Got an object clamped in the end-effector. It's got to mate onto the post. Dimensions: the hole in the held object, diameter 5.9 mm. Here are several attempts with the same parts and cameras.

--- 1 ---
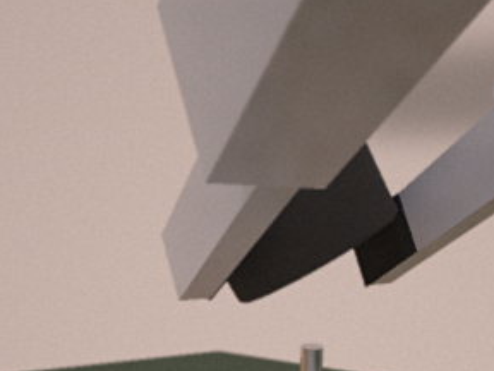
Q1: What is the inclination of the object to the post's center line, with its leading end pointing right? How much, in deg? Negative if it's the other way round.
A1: 31
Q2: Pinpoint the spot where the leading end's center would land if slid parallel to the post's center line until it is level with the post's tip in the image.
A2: (313, 334)

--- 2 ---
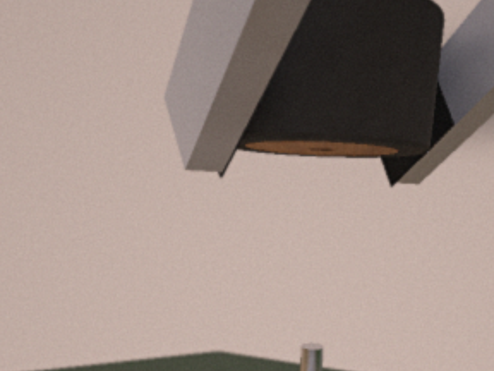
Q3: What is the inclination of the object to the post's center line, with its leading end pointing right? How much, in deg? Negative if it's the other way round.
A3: 0
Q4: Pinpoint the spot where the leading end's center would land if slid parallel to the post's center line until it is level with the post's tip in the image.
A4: (313, 346)
